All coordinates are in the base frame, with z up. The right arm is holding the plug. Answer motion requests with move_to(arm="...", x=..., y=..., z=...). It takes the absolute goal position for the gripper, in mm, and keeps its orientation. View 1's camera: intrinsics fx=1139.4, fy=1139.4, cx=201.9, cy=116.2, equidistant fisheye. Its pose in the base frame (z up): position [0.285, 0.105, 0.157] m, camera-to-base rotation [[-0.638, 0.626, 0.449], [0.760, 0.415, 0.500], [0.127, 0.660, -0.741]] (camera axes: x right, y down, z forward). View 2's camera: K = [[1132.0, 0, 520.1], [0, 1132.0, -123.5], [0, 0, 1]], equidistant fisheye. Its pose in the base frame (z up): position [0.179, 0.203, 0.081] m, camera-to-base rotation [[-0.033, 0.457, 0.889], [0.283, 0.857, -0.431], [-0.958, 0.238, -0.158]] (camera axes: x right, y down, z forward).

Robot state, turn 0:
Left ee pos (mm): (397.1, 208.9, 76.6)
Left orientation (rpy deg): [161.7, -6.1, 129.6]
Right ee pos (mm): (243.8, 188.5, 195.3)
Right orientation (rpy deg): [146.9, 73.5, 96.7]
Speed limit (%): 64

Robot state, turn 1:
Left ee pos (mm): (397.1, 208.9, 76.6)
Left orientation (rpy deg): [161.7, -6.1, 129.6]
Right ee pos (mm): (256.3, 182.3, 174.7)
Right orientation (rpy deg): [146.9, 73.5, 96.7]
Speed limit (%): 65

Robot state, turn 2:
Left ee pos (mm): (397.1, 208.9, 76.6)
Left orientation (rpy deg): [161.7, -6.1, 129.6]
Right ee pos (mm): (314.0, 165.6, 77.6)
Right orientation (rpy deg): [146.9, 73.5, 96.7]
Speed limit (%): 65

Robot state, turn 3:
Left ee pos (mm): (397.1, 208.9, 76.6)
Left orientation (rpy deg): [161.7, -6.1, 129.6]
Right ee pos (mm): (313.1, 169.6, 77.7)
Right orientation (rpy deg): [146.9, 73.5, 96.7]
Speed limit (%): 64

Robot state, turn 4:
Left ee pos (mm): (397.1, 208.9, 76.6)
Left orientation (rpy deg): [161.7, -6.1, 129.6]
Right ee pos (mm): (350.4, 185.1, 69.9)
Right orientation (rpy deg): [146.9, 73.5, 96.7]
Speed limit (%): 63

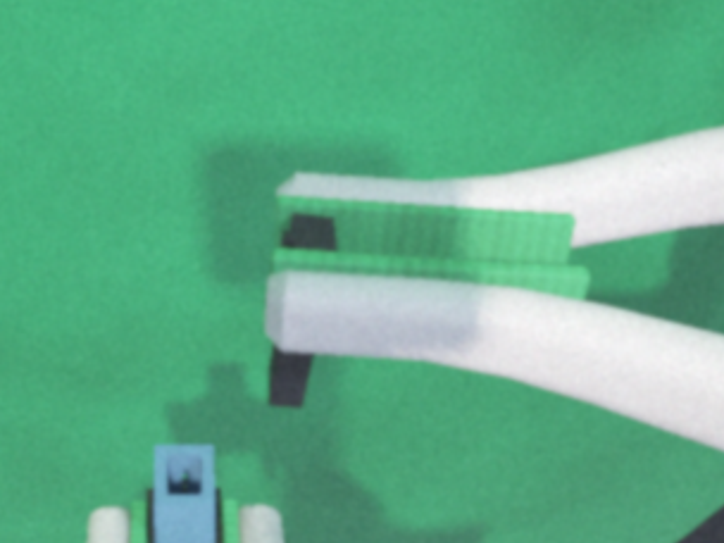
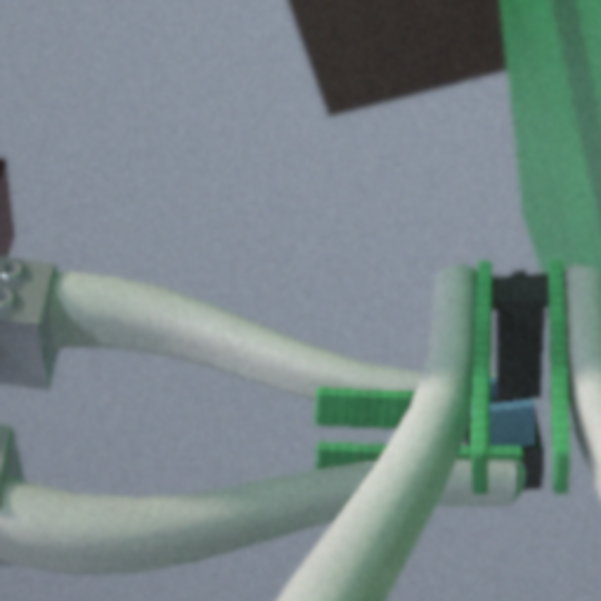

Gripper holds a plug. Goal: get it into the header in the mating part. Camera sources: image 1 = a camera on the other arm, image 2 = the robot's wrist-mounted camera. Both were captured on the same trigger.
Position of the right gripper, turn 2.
(314.0, 165.6, 77.6)
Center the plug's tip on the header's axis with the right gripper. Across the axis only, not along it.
move_to(arm="right", x=358.7, y=174.8, z=69.6)
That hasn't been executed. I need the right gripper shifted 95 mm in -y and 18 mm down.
move_to(arm="right", x=350.4, y=90.1, z=51.9)
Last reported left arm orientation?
[161.7, -6.1, 129.6]
